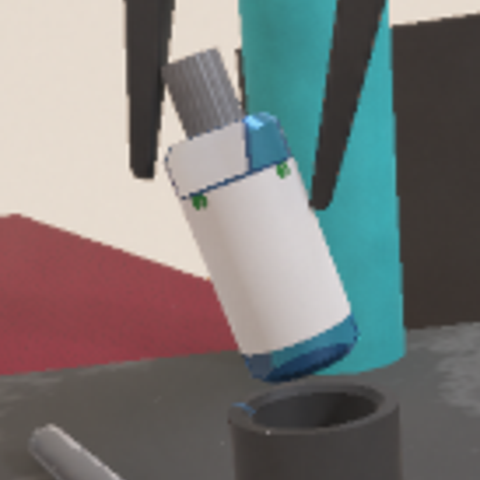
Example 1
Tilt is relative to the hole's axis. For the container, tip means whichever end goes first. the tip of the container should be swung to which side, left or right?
left

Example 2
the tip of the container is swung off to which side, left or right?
right
